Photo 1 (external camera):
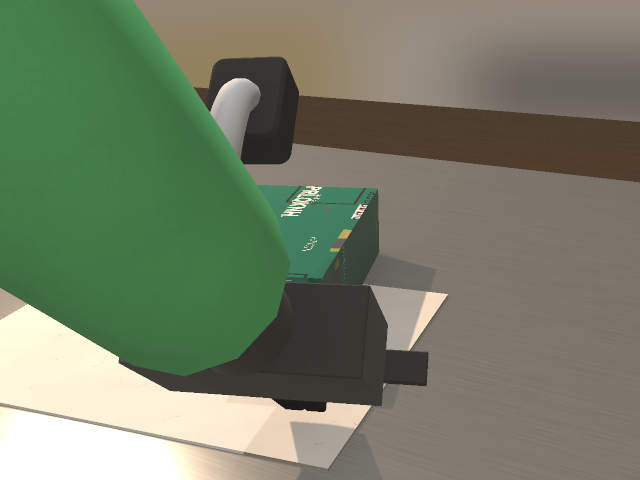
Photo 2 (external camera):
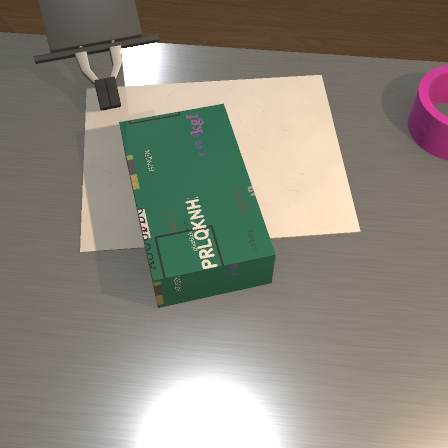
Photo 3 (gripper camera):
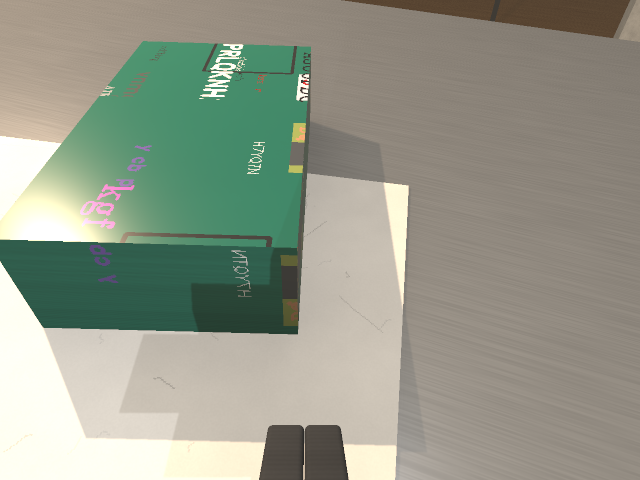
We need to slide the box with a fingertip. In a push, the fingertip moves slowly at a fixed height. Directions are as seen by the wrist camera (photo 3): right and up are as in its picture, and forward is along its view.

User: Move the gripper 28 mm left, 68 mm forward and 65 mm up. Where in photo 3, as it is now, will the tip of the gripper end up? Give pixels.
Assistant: (248, 249)

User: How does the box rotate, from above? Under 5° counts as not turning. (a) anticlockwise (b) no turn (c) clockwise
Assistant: b
